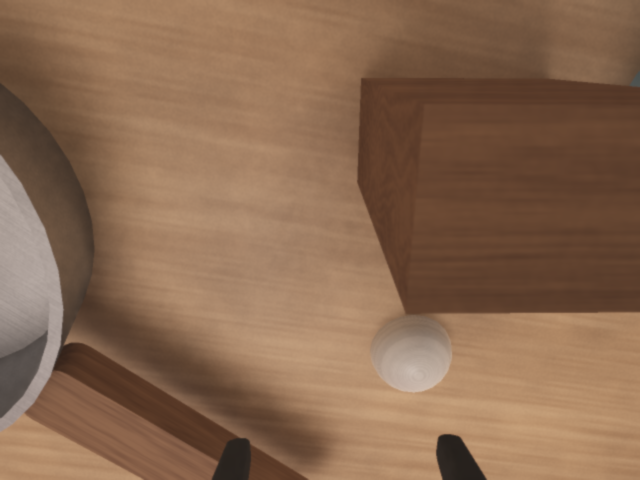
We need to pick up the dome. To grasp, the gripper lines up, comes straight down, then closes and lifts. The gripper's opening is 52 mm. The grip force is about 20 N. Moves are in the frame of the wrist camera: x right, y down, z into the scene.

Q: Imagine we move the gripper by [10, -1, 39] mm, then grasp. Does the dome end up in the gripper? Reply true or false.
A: false

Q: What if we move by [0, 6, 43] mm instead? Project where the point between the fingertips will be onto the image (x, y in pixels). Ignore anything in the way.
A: [337, 412]

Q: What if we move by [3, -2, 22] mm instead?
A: [348, 409]

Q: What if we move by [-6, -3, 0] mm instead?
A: [321, 436]

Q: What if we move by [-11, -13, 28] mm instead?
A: [307, 371]

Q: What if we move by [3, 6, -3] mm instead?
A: [356, 473]

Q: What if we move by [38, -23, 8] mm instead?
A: [470, 359]

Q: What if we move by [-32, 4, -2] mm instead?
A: [228, 464]
